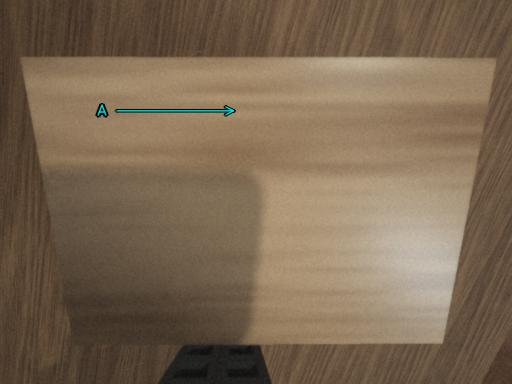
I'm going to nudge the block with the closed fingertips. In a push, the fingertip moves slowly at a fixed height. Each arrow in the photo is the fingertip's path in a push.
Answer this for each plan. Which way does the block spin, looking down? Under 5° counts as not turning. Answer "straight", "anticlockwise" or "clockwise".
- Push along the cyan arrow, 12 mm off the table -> clockwise
